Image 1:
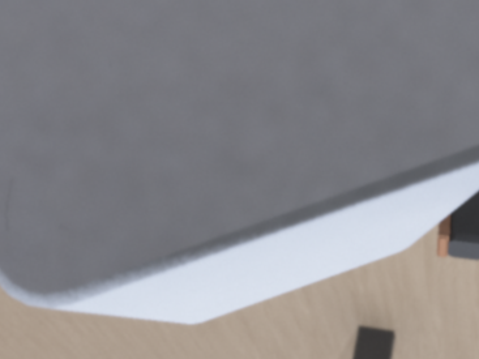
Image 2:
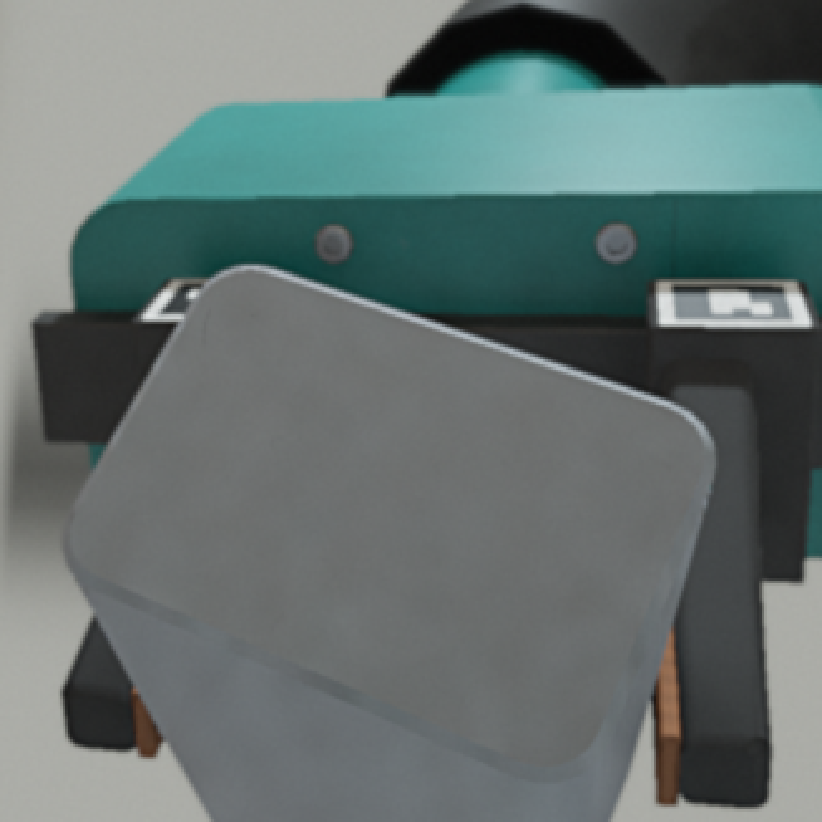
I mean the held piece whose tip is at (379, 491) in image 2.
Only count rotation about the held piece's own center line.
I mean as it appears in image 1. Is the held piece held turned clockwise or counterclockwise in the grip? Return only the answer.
counterclockwise

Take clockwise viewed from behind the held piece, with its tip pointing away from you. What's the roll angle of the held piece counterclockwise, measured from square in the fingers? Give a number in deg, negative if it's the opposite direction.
19

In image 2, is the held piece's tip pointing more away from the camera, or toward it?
toward

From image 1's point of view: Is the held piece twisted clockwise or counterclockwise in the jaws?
counterclockwise

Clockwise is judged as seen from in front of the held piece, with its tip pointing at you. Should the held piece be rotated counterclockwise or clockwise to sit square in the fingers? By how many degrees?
counterclockwise, 19°
